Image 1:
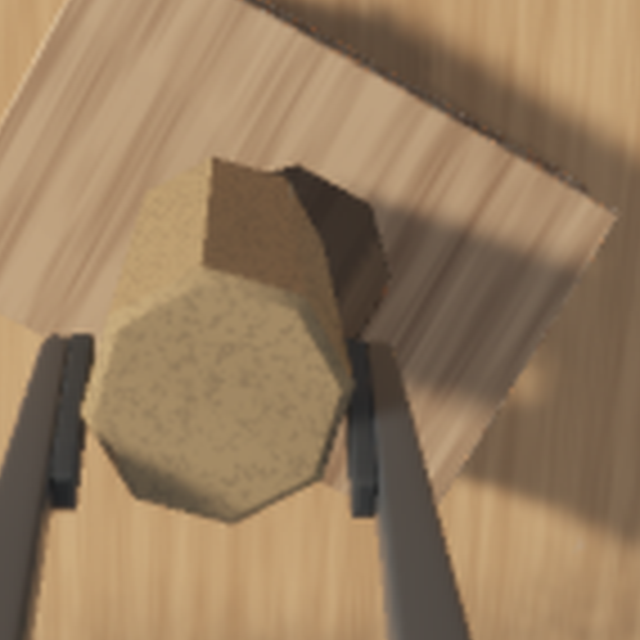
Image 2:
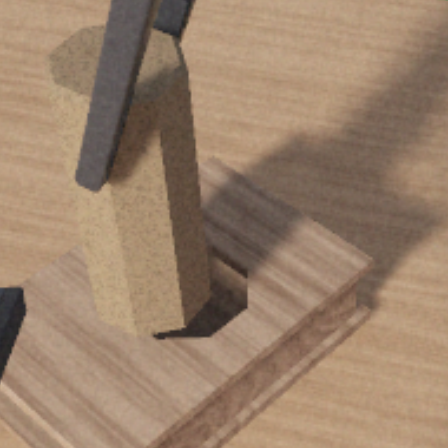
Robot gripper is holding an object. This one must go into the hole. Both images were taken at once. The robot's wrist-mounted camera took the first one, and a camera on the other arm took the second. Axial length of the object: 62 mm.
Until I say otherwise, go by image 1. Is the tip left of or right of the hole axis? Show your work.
Tip at (223, 251), hole at (284, 271)
Gap along the axis ≈ 6.6 mm
Pushed straight in, it lands at (224, 240)
Its miss has a component of 60.2 px left
Scale that way ≈ 7.33 px/mm
Offset = 60.2 / 7.33 = 8.2 mm
Final answer: left

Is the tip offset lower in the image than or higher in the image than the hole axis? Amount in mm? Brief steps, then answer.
Tip at (223, 251), hole at (284, 271)
Gap along the axis ≈ 6.6 mm
Pushed straight in, it lands at (224, 240)
Its miss has a component of 31.0 px up in the image
Scale that way ≈ 7.13 px/mm
Offset = 31.0 / 7.13 = 4.3 mm
Final answer: higher, 4.3 mm

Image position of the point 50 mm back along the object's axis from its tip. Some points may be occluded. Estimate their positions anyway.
(218, 365)

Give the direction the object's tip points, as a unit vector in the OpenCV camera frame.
[-0.02, -0.25, 0.97]

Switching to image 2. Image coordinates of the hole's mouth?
(185, 290)

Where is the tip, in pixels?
(152, 294)

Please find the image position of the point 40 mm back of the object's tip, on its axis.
(129, 153)

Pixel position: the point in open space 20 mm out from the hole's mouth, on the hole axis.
(177, 227)

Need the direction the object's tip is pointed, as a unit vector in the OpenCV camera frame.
[-0.01, 0.69, 0.72]

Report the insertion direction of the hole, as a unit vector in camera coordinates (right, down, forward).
[-0.01, 0.69, 0.72]

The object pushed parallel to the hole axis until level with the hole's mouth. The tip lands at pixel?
(155, 314)

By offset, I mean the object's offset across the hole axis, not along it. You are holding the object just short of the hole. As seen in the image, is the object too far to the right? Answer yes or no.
No

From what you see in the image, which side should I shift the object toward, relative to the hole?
The right
